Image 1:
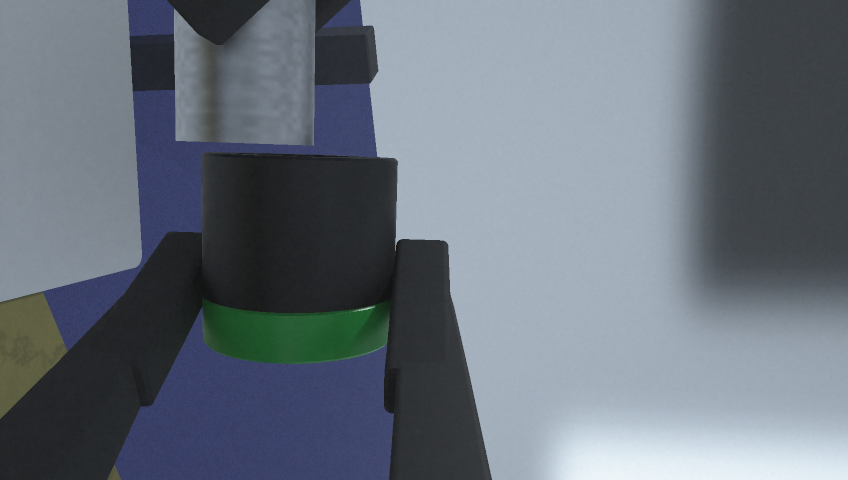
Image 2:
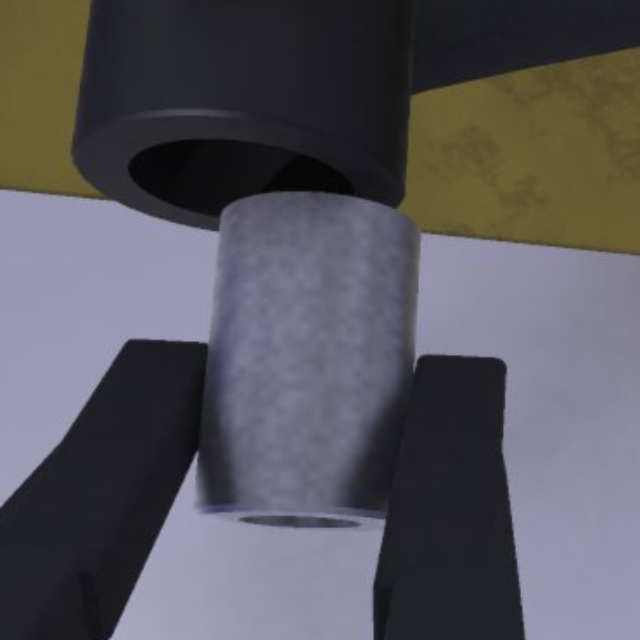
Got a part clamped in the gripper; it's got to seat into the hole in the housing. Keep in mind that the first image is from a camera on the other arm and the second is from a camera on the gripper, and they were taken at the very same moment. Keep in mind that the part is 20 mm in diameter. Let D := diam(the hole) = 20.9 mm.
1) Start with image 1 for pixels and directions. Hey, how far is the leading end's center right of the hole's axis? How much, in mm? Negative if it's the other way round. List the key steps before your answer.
Leading end at (246, 143), hole at (302, 155)
Gap along the axis ≈ 1.6 mm
Pushed straight in, it lands at (246, 154)
Its miss has a component of 55.4 px left
Scale that way ≈ 6.59 px/mm
Offset = 55.4 / 6.59 = 8.4 mm
Answer: -8.4

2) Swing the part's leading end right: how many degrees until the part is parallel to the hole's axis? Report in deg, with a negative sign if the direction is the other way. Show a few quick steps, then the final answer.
Leading end at (246, 143)
10 mm back along its center line: (246, 75)
If it were straight, that would be at (246, 75)
The difference has a component of 0.0 px right
At about 6.98 px/mm, that's 0.0 / 6.98 = 0.0 mm
Its back end leans asin(0.0 / 10) = 0° that way
Answer: 0

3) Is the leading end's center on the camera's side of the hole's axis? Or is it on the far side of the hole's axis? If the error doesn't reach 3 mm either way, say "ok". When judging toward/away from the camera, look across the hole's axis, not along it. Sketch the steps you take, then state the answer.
Image 1: leading end at (246, 143), hole at (302, 155)
Image 2: leading end at (322, 228), hole at (243, 184)
Let g be the gap along the axis, d the offset away from image 1's camera, and s the offset to the right in image 1
s ≈ -8.4 mm
In image 1 it looks 1.5 mm out along the axis: 1.0 g + 0.01 d = 1.5
In image 2 it looks 8.1 mm across the axis (right is positive): -0.9 d - 0.44 s = 8.1
Solving: g = 1.5 mm, d = -4.9 mm
Answer: camera's side
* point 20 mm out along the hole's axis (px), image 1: (303, 27)
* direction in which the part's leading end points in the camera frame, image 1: [-0.03, 0.99, 0.13]
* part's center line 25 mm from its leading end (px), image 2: (304, 473)
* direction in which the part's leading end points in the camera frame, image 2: [0.02, -0.97, 0.25]
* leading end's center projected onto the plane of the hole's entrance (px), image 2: (323, 213)
